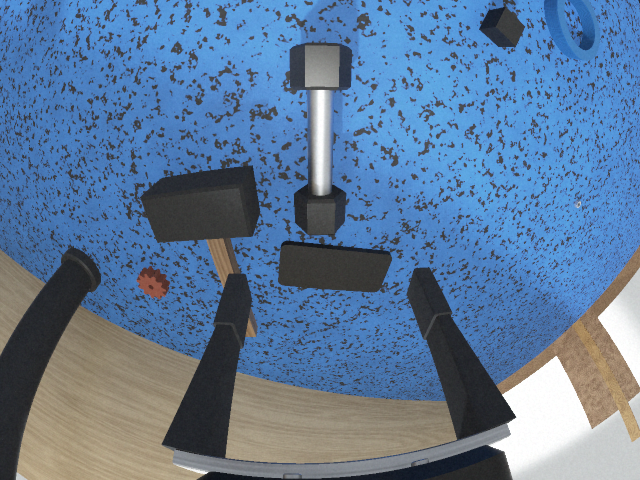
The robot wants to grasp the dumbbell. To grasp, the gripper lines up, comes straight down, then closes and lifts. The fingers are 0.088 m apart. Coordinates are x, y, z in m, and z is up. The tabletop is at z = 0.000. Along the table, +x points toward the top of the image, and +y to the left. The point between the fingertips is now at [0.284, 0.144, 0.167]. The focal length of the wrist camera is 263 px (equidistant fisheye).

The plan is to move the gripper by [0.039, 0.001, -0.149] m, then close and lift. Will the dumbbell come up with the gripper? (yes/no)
yes

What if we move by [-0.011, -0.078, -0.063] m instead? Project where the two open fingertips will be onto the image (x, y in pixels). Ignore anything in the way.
[369, 236] and [467, 233]

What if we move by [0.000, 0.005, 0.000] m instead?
[240, 286] and [401, 281]

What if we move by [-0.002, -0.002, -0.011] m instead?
[256, 276] and [406, 271]

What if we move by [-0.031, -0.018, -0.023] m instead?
[288, 295] and [414, 289]

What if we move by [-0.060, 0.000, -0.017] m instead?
[267, 328] and [385, 323]

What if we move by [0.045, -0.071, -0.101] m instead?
[356, 149] and [454, 155]

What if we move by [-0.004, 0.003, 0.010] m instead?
[242, 305] and [408, 299]

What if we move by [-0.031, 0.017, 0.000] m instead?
[232, 321] and [372, 319]
